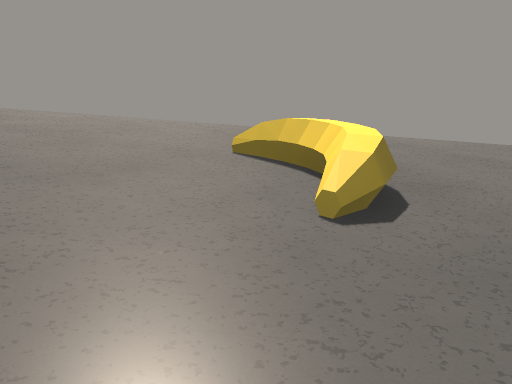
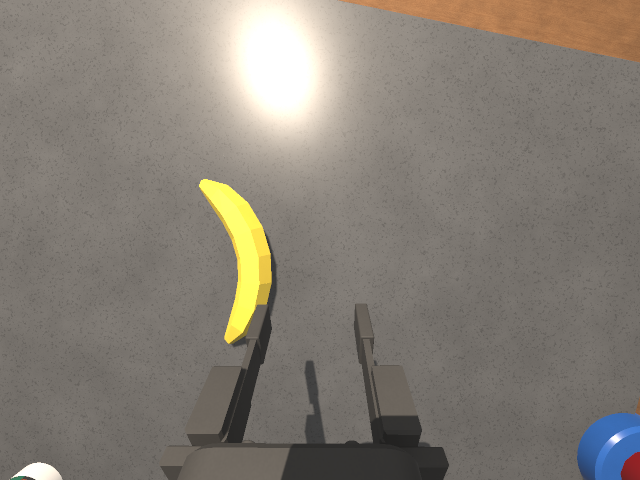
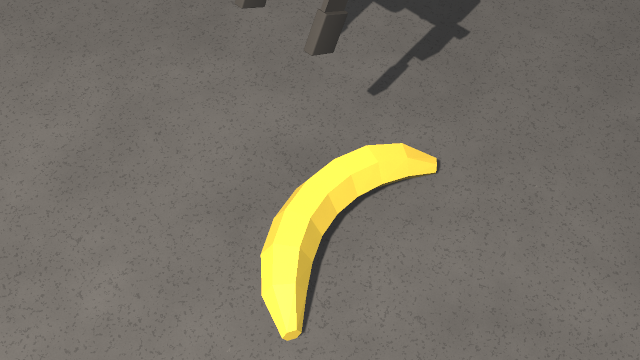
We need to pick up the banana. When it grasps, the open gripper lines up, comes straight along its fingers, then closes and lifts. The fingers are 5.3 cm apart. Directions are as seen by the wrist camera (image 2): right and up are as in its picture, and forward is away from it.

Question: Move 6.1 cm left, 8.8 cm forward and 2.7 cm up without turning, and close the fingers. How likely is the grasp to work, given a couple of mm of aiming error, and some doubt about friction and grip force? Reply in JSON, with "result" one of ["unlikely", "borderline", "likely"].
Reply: {"result": "likely"}

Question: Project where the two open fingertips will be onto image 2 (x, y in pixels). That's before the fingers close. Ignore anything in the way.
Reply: (226, 262) and (279, 261)
